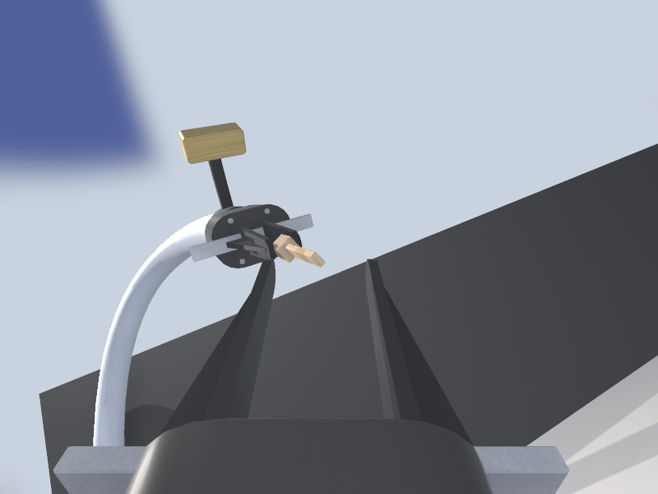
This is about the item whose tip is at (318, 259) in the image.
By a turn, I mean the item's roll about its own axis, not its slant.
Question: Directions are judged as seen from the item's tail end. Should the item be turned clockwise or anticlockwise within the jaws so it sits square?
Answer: Anticlockwise
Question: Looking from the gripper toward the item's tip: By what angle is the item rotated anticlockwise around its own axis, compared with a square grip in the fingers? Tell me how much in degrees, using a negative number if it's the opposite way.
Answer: -30.2
